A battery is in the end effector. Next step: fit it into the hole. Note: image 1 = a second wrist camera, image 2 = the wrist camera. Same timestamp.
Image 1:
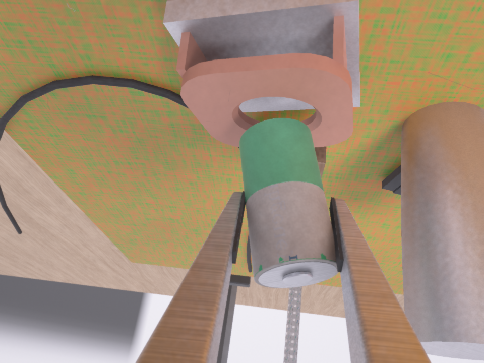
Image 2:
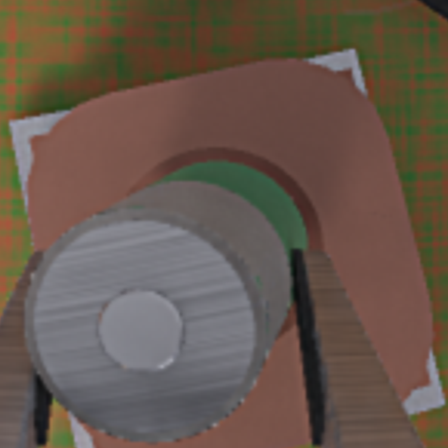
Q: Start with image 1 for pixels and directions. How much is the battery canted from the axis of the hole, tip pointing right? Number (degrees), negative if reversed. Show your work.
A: Tip at [275, 140]
50 mm back along its center line: [297, 275]
If it were straight, that would be at [265, 283]
The difference has a component of 30.1 px right
At about 3.24 px/mm, that's 30.1 / 3.24 = 9.3 mm
Its tail end leans asin(9.3 / 50) = 11° that way, so its tip points left
Final answer: -11
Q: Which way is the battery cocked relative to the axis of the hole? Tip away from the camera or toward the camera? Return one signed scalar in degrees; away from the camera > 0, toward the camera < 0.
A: 13
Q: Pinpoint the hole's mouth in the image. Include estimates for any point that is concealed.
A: [276, 118]
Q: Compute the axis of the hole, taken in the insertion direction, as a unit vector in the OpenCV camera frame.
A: [0.09, -0.95, 0.30]
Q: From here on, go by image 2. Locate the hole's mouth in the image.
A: [216, 252]
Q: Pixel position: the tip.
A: [218, 248]
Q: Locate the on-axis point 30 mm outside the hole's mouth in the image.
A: [223, 240]
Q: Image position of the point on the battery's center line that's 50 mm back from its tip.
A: [142, 328]
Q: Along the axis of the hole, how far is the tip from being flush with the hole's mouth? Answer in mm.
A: 8.5 mm
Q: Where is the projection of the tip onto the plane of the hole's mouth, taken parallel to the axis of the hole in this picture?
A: [216, 251]
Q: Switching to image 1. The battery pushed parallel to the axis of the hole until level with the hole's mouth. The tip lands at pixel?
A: [276, 119]
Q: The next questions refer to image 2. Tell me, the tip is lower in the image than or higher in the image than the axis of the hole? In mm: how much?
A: higher, 0.1 mm
